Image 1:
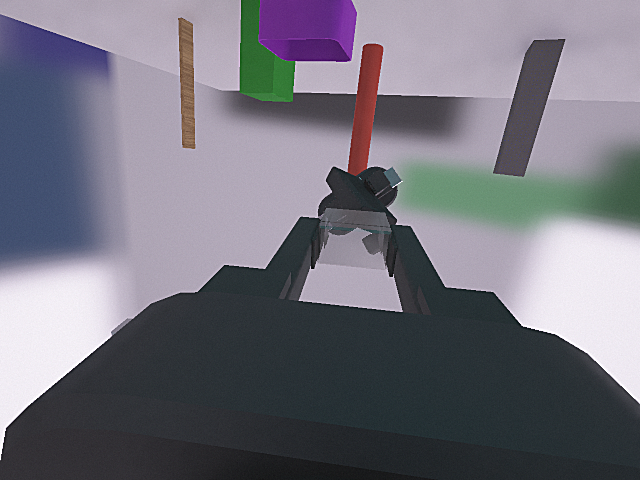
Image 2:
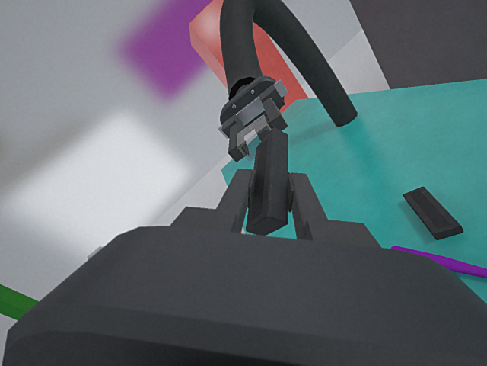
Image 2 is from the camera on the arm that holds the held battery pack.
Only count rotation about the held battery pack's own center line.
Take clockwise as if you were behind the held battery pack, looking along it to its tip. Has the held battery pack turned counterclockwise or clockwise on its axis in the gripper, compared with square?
clockwise
